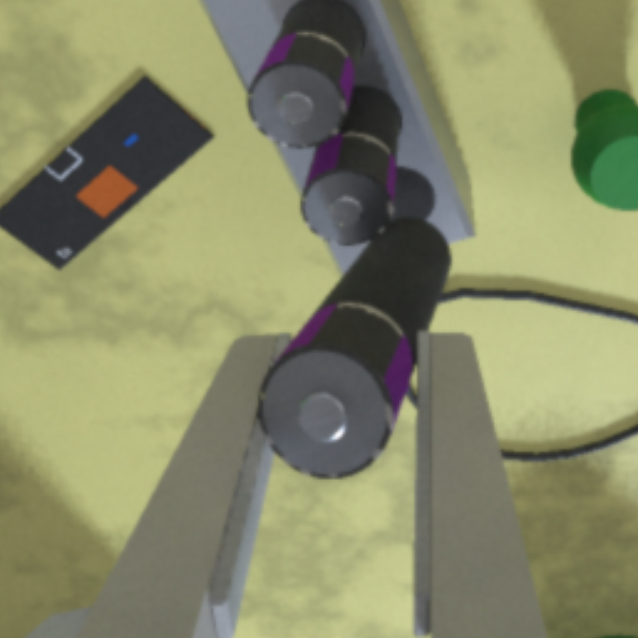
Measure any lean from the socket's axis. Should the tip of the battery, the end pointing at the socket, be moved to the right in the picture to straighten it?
No
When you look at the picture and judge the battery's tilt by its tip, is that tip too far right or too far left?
The tip is too far right.
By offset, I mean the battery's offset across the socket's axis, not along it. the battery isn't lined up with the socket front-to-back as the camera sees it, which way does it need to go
back, away from the camera
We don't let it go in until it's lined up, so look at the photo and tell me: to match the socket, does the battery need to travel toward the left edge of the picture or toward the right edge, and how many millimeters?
Toward the left edge, 4 mm
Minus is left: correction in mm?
-4 mm
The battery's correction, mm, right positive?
-4 mm
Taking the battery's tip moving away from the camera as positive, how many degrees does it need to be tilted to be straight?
-20°
